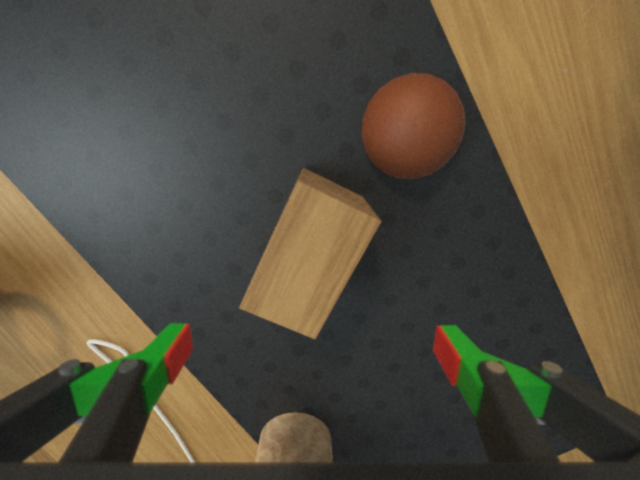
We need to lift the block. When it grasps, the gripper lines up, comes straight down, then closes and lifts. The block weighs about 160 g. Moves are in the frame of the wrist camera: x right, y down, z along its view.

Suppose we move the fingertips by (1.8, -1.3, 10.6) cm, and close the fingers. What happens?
A finger hits the block on the way in.

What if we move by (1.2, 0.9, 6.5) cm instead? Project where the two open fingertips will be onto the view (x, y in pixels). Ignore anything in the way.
(262, 317) and (414, 318)

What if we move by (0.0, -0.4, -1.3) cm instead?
(174, 334) and (450, 336)

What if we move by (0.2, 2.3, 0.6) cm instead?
(203, 395) and (434, 396)

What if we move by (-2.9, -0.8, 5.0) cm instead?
(172, 289) and (340, 291)
